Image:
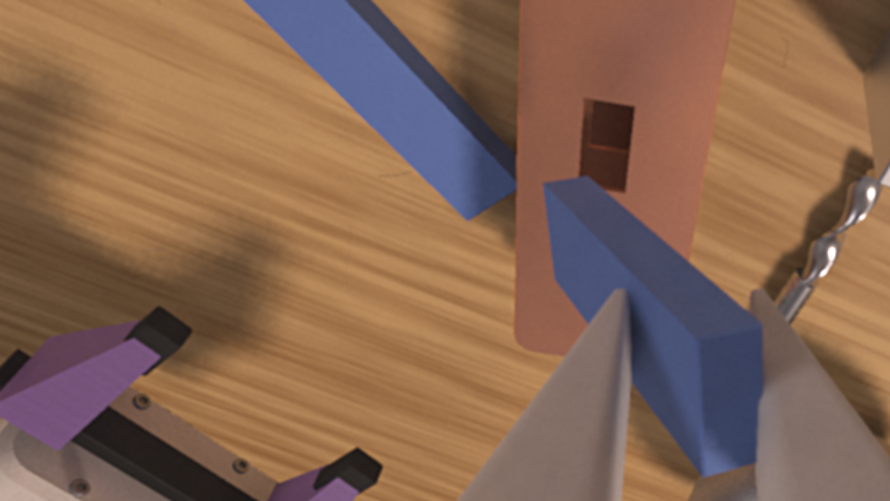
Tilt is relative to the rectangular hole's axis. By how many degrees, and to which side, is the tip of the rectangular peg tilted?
19° to the left
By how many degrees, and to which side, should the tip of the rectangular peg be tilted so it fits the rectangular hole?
19° to the right
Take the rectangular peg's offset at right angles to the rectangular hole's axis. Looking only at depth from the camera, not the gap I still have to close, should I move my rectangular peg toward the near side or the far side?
Toward the near side.
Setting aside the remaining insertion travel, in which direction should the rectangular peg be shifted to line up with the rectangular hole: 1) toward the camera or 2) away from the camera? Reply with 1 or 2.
1
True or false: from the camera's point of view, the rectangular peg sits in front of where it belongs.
False
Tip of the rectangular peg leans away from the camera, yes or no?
Yes
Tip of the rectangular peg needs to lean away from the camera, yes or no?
No
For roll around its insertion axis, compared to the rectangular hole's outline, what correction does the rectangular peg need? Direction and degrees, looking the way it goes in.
Clockwise 9°
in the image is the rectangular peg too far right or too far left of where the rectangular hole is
too far left
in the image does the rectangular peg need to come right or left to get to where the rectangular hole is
right
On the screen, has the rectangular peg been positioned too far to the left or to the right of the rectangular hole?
It has been positioned too far to the left.
